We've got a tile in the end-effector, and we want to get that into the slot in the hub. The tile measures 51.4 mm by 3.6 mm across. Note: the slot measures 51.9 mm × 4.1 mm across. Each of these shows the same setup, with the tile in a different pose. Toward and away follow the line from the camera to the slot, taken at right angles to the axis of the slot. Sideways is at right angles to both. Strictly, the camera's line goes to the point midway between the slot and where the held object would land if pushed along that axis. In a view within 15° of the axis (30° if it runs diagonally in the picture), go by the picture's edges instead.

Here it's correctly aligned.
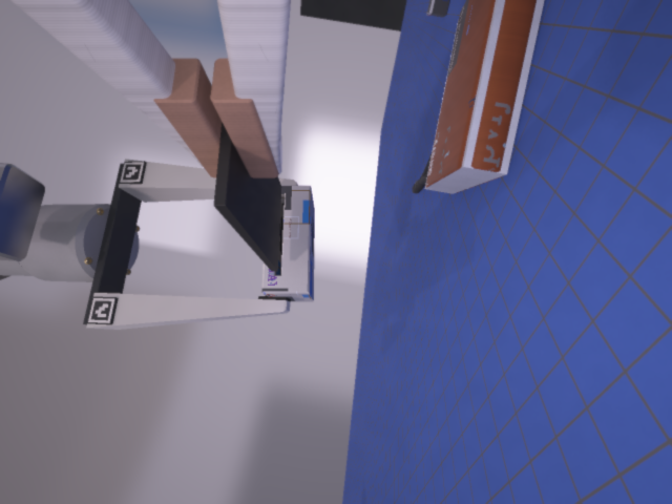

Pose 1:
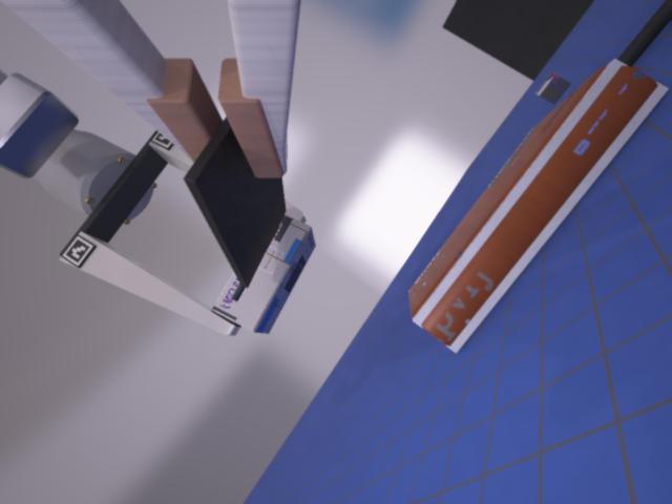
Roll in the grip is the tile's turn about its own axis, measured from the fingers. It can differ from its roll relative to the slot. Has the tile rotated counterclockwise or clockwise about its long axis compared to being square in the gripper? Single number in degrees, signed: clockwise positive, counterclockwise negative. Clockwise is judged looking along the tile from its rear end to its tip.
20

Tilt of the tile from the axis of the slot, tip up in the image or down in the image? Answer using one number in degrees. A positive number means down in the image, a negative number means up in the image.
10

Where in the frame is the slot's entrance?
[257, 260]

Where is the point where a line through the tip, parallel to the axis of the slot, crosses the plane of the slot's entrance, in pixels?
[267, 249]

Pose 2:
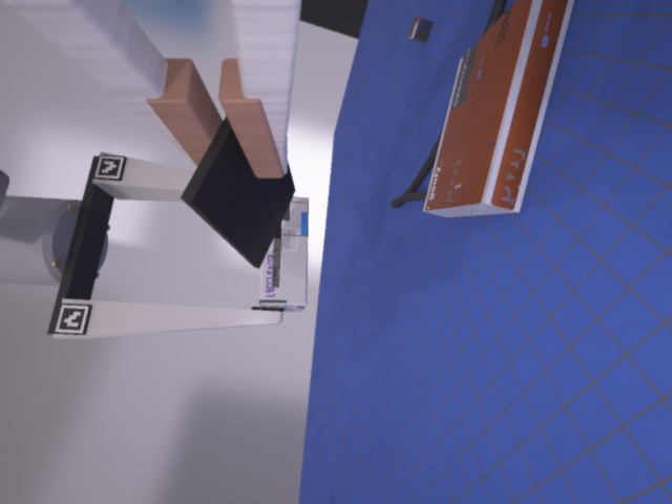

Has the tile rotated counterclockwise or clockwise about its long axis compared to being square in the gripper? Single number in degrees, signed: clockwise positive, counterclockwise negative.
22

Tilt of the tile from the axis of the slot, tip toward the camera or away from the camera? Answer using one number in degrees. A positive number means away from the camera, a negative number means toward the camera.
0

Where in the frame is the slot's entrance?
[277, 244]

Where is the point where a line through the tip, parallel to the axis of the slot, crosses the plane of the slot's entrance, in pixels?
[275, 233]

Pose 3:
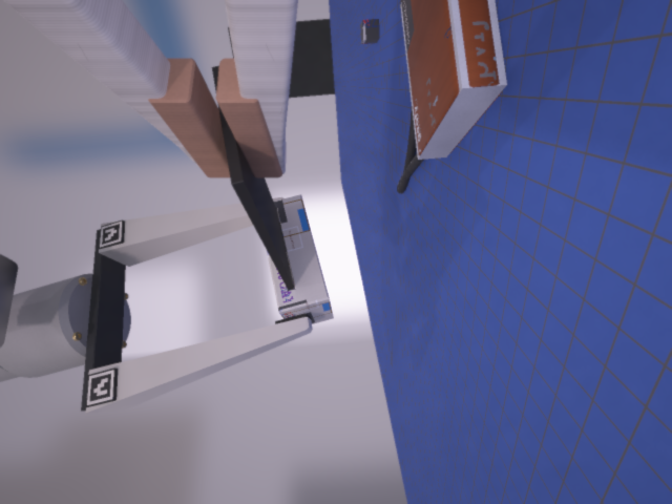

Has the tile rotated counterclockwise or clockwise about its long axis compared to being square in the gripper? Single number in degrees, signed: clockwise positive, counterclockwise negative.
-15

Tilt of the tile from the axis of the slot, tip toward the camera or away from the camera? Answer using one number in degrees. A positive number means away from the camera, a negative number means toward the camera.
0

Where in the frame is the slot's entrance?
[281, 247]

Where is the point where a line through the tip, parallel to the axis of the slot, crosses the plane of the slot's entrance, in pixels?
[281, 246]

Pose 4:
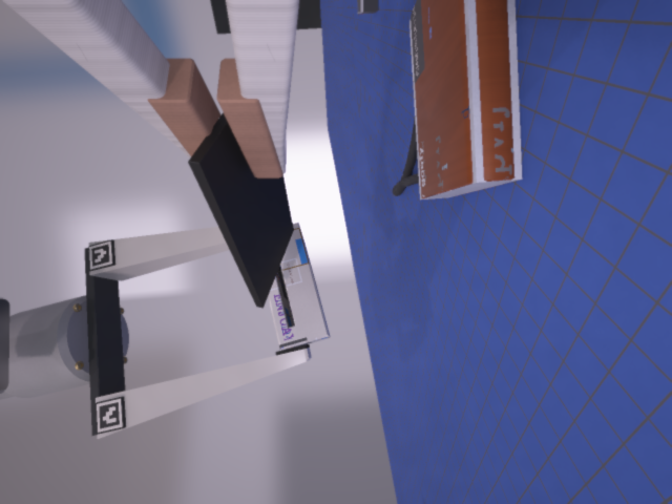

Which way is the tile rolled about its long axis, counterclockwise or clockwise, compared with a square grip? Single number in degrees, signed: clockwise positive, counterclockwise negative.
13

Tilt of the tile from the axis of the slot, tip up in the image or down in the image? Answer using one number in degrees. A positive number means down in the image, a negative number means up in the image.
19

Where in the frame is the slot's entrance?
[280, 281]

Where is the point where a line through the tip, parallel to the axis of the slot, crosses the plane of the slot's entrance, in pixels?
[279, 269]
